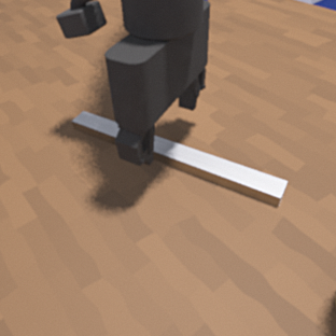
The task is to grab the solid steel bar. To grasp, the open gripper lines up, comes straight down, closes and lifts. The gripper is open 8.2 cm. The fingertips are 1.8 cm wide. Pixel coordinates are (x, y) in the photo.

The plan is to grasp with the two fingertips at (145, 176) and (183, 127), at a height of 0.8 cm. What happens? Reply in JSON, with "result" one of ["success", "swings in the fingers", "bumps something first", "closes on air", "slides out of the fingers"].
{"result": "success"}
